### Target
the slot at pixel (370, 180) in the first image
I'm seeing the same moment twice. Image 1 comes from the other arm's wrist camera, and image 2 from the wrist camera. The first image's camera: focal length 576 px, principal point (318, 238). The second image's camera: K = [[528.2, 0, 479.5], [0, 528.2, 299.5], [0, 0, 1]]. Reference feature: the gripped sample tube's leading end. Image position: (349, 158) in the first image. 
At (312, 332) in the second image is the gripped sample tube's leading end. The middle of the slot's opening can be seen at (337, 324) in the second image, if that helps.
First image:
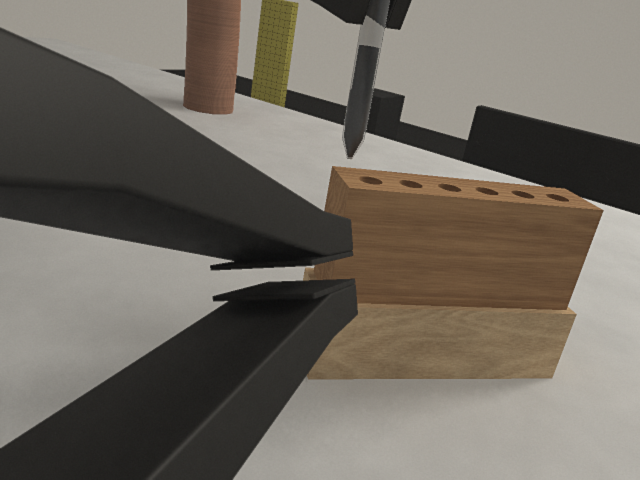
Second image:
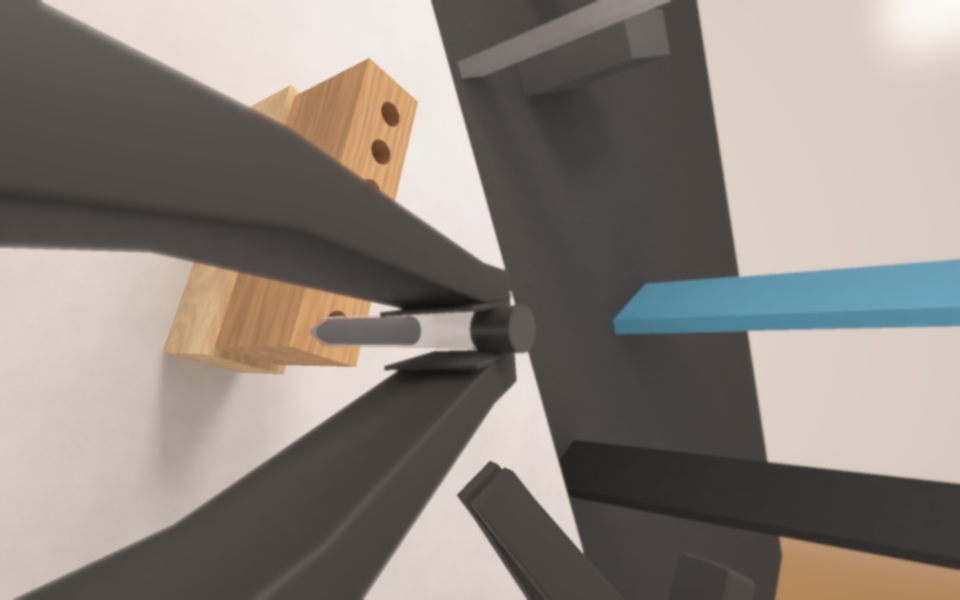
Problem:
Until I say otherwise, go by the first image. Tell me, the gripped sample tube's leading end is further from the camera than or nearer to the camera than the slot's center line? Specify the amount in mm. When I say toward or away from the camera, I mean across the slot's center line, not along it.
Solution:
10 mm further

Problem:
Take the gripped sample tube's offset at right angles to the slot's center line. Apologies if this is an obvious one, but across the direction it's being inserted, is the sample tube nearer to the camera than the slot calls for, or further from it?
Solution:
further

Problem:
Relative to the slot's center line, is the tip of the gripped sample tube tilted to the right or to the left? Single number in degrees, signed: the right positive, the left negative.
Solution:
1
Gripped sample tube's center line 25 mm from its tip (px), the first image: (359, 101)
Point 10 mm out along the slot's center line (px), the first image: (375, 157)
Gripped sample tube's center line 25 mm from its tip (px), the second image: (360, 331)
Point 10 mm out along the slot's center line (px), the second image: (355, 323)
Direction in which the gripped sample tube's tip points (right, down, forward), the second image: [-0.79, 0.05, 0.61]
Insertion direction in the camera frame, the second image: [-0.79, 0.06, 0.61]
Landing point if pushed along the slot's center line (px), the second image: (304, 332)
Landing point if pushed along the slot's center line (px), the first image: (347, 169)

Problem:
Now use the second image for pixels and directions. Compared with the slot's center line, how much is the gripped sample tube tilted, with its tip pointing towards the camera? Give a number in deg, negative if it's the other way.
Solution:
0
